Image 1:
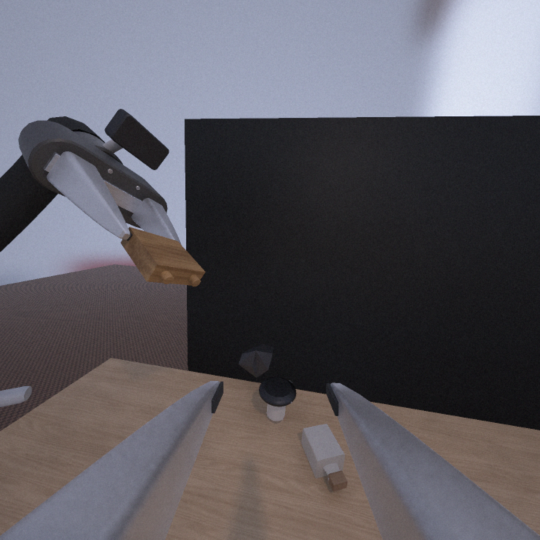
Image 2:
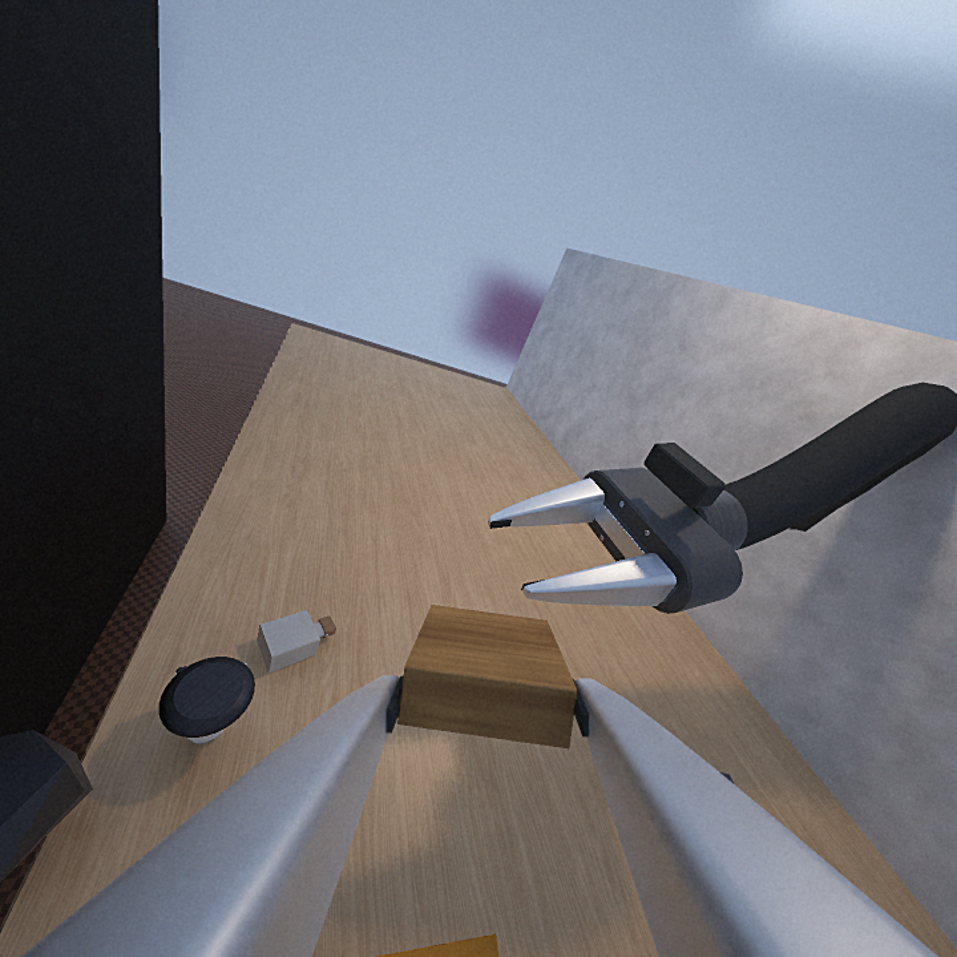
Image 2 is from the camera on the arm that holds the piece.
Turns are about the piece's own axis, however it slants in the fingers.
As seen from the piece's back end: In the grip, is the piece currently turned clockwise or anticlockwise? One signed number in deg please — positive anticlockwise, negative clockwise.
-7

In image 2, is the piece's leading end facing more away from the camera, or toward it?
away
